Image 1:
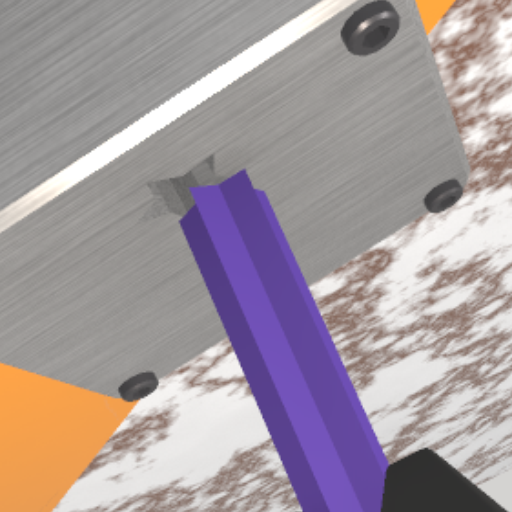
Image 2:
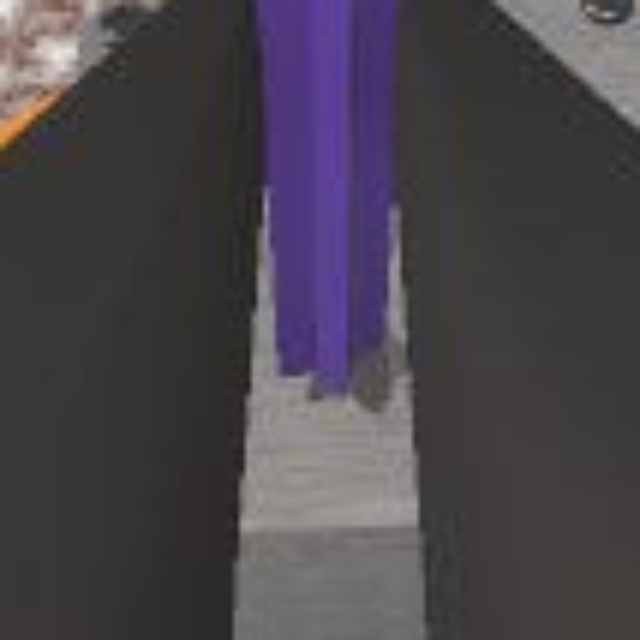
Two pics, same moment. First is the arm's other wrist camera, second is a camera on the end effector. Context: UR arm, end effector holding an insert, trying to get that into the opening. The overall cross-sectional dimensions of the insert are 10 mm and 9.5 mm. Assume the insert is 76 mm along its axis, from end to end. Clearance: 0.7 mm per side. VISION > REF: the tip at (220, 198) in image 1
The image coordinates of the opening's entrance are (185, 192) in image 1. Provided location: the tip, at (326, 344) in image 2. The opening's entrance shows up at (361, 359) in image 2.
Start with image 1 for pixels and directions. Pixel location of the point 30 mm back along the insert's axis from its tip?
(329, 445)

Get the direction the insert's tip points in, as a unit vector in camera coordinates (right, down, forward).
[-0.41, -0.88, 0.25]

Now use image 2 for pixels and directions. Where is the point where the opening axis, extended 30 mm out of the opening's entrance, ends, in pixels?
(338, 160)

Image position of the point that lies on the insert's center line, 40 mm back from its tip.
(325, 85)

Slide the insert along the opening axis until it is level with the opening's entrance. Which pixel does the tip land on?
(328, 360)

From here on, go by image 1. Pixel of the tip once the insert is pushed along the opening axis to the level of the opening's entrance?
(209, 178)

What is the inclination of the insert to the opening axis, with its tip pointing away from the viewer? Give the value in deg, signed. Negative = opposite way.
3.5

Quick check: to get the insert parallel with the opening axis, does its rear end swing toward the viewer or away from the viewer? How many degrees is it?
away, 3.5°

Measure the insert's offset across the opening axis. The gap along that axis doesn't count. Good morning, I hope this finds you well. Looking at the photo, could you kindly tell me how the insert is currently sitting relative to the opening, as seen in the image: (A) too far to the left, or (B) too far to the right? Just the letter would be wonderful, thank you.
B

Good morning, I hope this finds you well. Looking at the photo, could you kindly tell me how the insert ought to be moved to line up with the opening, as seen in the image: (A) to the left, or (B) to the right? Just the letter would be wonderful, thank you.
A

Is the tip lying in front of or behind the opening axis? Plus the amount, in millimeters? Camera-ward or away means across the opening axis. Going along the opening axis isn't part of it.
in front, 0.4 mm

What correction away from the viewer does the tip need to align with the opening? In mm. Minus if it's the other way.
0.4

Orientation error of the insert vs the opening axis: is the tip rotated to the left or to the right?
right

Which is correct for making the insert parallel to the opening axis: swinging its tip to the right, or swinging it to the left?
left

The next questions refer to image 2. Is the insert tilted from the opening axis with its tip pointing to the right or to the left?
left

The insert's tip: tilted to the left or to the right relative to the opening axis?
left
